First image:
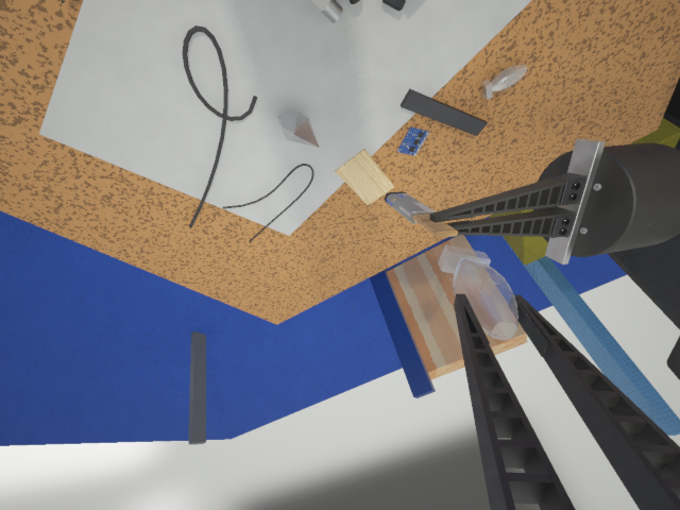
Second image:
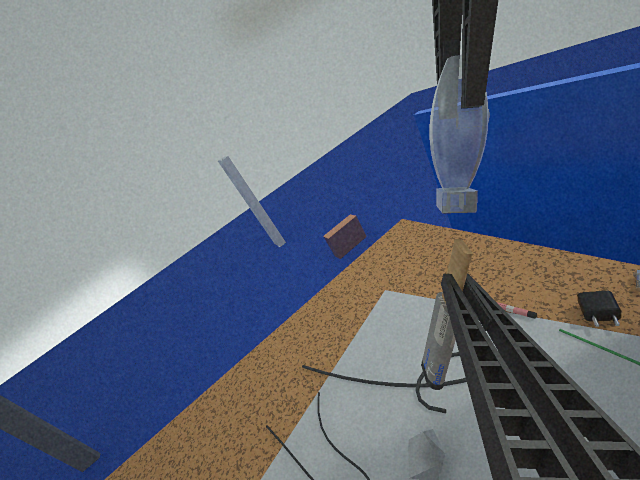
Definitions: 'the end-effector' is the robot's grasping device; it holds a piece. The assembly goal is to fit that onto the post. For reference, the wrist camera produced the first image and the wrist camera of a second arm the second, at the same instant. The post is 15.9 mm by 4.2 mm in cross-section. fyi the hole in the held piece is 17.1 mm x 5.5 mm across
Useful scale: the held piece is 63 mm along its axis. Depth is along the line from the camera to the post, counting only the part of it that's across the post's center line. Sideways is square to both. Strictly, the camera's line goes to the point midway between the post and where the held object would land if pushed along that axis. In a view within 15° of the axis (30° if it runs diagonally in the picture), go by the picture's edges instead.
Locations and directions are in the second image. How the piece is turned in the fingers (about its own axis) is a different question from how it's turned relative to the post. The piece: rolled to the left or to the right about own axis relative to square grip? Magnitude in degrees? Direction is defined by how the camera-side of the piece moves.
12 deg left
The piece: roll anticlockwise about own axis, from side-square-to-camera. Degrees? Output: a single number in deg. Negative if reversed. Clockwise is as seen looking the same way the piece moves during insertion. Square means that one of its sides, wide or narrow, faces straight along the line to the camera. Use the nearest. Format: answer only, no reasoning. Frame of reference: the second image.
9
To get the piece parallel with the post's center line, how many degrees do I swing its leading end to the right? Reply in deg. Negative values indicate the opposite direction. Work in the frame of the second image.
-10
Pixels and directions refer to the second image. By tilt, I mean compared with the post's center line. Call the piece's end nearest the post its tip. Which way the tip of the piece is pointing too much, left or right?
It points too much to the right.
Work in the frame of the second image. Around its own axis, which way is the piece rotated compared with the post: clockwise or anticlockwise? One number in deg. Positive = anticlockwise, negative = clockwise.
-12
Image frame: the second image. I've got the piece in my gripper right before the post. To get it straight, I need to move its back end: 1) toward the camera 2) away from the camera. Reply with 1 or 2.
1
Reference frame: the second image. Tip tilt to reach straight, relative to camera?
11° away from the camera.
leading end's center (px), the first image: (461, 258)
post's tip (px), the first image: (446, 234)
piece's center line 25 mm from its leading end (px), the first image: (475, 281)
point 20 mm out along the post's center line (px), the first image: (463, 246)
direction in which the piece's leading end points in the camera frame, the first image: [0.04, -0.50, 0.87]
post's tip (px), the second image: (463, 246)
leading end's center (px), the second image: (454, 208)
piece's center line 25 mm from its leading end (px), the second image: (456, 152)
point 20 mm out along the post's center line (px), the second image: (472, 207)
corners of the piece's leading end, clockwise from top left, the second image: (436, 206), (465, 204), (477, 212), (442, 213)
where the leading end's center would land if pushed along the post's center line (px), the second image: (446, 246)
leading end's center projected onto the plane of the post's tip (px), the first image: (445, 245)
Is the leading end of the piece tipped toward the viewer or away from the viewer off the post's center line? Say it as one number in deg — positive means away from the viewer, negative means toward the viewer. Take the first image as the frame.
8
